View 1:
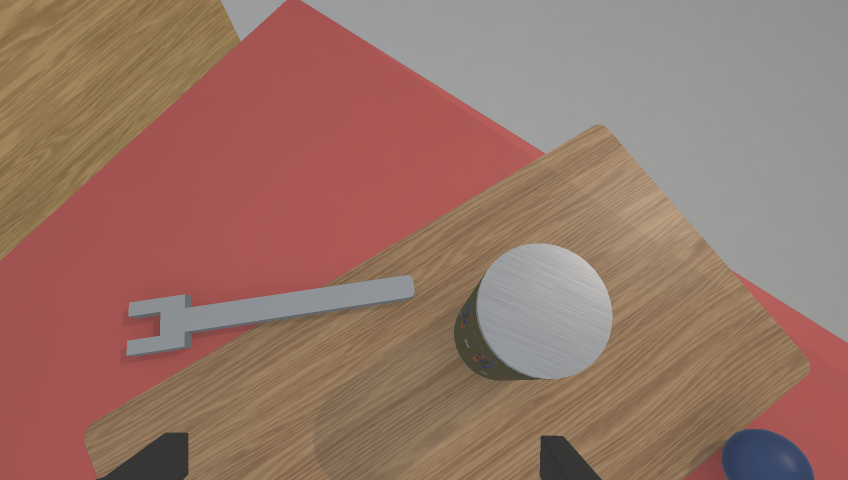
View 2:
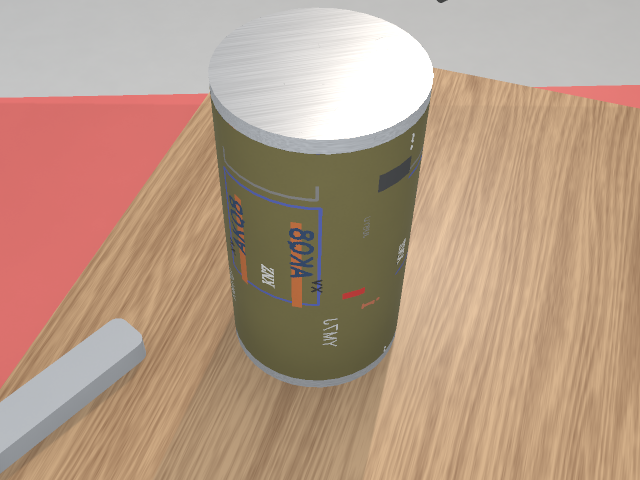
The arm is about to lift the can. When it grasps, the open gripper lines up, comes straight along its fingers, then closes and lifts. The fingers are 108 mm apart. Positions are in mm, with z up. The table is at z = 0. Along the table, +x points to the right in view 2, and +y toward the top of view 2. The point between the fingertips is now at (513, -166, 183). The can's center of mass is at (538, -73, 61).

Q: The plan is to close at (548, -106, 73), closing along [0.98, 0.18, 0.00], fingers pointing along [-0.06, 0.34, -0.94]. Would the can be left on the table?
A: Yes.
